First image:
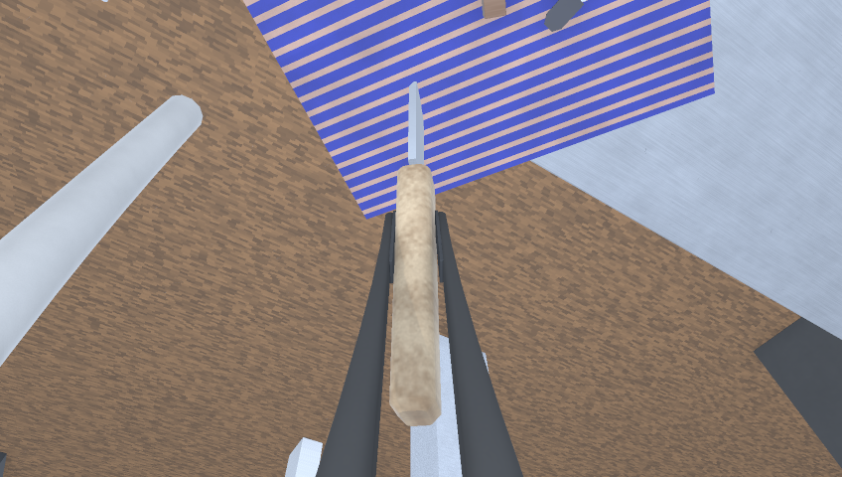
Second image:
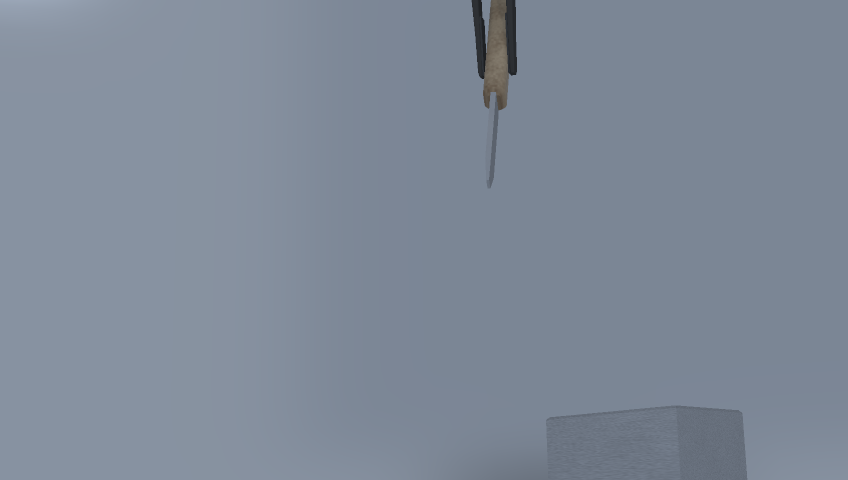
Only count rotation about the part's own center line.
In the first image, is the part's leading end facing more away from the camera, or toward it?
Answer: Away
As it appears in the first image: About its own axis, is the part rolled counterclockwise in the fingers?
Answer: Yes
